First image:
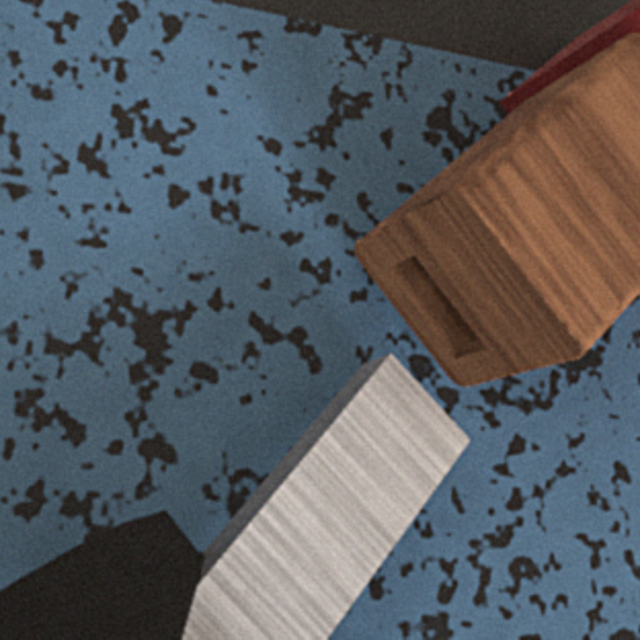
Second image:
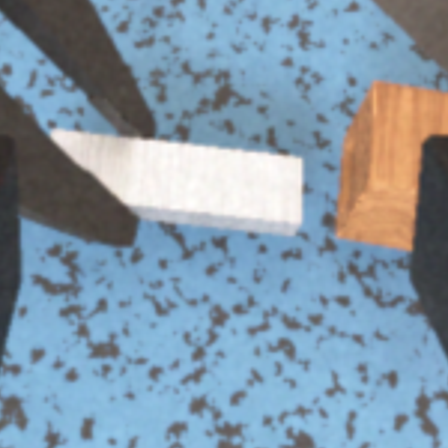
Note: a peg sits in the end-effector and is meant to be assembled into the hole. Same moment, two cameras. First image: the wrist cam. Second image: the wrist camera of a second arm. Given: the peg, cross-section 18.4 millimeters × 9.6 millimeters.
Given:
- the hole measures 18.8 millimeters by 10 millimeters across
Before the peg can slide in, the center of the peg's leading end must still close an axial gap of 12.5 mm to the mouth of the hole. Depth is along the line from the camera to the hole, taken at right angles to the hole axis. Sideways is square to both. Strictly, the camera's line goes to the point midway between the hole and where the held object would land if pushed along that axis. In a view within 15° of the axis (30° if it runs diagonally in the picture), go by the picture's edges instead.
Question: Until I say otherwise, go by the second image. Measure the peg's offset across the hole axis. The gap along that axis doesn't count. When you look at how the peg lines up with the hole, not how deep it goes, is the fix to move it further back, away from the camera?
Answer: Yes

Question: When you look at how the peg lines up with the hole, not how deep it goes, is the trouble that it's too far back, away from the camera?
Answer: No

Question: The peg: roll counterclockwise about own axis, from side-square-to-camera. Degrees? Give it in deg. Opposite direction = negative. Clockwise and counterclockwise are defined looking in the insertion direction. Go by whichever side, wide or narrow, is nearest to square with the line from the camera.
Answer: 24

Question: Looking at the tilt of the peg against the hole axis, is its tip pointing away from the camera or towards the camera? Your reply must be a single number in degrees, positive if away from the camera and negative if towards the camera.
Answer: 5

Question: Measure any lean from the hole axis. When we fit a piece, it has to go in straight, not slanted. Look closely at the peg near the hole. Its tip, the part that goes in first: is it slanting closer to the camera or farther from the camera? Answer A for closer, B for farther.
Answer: B
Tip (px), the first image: x=415, y=401
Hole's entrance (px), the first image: x=435, y=308
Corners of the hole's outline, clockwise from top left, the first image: x=386, y=269, x=414, y=255, x=487, y=349, x=455, y=358
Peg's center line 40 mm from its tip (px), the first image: x=252, y=609
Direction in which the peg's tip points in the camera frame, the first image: [0.59, -0.58, 0.56]
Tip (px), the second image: x=297, y=197
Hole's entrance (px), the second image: x=347, y=173
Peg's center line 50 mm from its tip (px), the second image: x=111, y=175
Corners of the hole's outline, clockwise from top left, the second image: x=354, y=134, x=349, y=198, x=340, y=212, x=345, y=150
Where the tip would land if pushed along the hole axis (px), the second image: x=344, y=205
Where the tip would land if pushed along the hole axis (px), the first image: x=464, y=352

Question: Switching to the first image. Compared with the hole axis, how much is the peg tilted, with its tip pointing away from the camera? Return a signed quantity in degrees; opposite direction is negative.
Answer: 2
